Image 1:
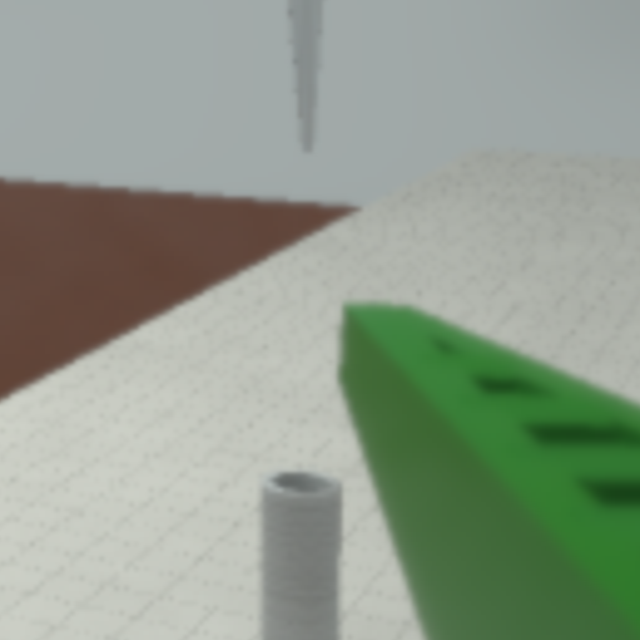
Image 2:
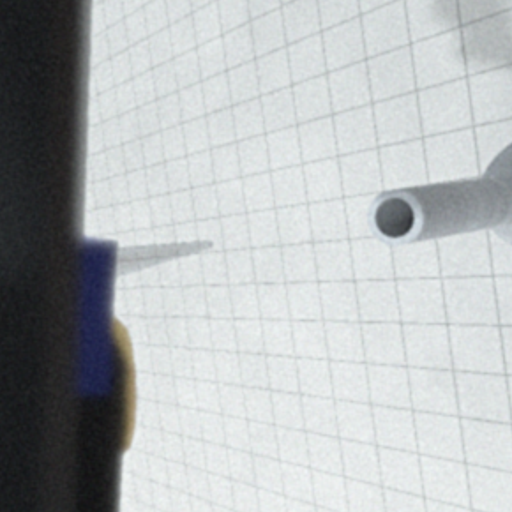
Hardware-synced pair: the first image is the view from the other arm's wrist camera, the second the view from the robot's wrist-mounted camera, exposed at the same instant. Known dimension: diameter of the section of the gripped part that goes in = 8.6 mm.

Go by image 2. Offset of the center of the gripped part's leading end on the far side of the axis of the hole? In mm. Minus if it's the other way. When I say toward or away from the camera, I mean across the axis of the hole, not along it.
+2.0
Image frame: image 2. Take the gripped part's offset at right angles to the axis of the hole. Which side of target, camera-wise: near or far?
Far.
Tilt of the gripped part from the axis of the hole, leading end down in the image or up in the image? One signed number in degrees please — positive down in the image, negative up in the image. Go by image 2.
-1.5
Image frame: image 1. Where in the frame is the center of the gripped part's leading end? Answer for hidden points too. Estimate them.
(307, 152)
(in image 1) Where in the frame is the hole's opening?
(300, 482)
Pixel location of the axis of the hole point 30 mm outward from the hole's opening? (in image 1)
(300, 307)
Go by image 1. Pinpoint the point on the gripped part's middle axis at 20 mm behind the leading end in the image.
(305, 33)
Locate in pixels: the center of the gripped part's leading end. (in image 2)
(210, 244)
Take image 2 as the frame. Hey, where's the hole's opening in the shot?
(394, 217)
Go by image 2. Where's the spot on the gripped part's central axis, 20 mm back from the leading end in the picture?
(129, 259)
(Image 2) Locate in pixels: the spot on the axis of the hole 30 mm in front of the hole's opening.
(307, 231)
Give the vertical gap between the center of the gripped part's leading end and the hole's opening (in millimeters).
56.0 mm
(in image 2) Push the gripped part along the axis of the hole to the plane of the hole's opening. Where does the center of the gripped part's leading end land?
(385, 217)
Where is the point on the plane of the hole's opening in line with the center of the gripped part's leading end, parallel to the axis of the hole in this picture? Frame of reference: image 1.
(306, 478)
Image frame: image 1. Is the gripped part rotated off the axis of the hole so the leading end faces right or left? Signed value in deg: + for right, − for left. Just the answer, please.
+1.0
